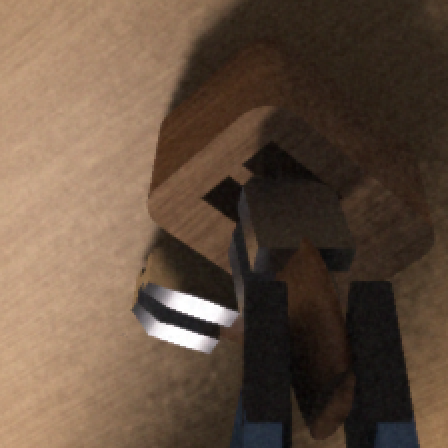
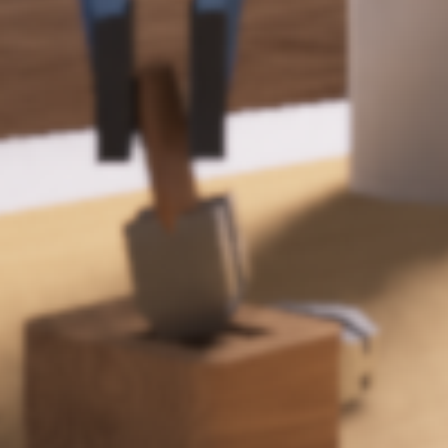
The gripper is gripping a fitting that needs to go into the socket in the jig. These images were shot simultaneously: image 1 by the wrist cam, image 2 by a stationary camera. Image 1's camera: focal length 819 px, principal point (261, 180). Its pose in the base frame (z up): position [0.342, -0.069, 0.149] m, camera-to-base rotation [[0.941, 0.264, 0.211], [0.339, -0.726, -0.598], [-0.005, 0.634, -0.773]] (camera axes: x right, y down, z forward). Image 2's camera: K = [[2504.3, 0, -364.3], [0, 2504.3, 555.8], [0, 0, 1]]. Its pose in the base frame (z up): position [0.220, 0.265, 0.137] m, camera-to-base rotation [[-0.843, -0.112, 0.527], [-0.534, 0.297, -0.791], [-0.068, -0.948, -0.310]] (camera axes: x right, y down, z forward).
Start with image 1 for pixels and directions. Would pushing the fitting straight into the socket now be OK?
Not yet. Tilt the fitting's rear end 10.1° to the left, pivoting on its tip. Turn it 33.9° clockwise, as seen from its rear end. Then slide it straight in.

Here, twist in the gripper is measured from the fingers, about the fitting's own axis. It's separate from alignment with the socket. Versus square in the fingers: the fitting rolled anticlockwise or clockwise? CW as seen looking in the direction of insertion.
Clockwise
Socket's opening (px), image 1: (271, 197)
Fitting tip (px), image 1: (274, 200)
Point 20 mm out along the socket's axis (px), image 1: (272, 270)
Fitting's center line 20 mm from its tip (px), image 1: (294, 273)
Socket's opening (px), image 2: (201, 333)
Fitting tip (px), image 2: (199, 327)
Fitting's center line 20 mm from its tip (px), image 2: (180, 221)
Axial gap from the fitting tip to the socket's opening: 1.2 mm
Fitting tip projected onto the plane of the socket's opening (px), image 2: (199, 333)
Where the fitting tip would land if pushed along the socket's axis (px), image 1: (273, 196)
